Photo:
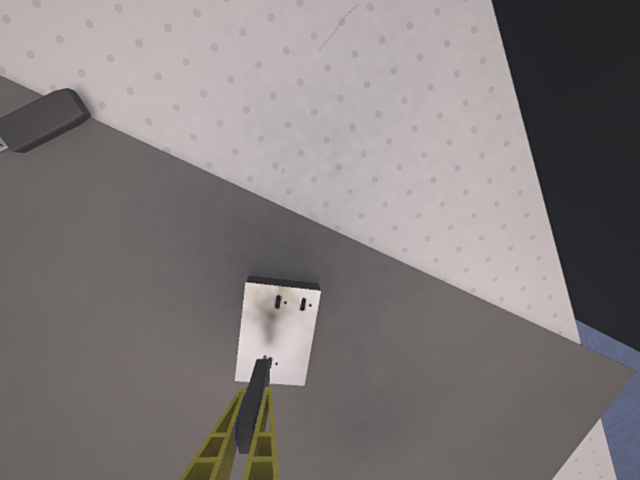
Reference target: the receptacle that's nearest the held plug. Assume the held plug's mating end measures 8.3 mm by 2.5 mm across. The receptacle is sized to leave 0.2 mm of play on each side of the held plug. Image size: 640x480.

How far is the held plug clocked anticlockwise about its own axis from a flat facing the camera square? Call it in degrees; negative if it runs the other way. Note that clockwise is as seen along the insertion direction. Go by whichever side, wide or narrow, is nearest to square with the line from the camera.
14
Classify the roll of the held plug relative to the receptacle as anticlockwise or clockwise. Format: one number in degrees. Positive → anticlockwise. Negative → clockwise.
8
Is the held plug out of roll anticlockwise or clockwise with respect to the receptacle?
anticlockwise
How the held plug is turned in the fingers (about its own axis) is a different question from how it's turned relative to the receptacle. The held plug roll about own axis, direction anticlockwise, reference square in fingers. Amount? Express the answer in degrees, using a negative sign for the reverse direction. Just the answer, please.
0
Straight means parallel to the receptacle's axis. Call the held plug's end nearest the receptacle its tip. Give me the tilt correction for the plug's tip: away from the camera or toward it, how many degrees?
Away from the camera, 2°
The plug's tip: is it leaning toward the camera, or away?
toward
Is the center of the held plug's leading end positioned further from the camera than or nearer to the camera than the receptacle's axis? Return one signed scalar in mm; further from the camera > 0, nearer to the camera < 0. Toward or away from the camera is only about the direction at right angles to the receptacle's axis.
-10
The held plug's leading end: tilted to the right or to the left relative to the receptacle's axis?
right
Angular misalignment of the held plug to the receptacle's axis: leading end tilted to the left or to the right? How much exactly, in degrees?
right, 3 deg
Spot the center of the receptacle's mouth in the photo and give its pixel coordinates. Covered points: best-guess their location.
[269, 363]
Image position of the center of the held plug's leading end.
[265, 361]
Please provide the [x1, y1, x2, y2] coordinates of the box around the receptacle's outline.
[266, 356, 272, 369]
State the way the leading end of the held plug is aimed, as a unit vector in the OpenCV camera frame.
[-0.03, -0.25, 0.97]
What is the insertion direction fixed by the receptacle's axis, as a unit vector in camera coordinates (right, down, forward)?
[-0.09, -0.23, 0.97]
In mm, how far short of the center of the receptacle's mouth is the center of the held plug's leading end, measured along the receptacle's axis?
11 mm
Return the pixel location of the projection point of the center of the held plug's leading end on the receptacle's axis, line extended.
[267, 376]
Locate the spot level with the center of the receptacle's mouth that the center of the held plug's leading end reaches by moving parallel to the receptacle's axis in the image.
[267, 348]
